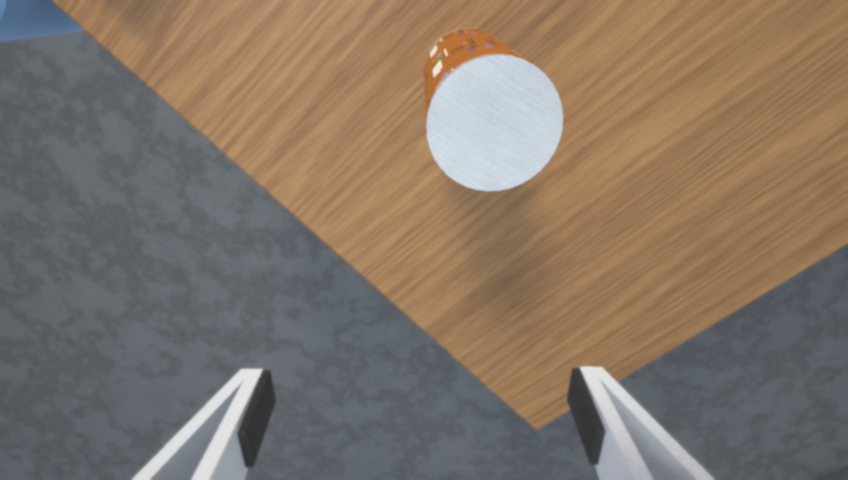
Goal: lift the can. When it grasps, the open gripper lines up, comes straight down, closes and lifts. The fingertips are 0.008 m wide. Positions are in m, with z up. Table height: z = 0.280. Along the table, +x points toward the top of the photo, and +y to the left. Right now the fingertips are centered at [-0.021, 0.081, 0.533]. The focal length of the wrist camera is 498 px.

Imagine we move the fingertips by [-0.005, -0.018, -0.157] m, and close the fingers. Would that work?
No.
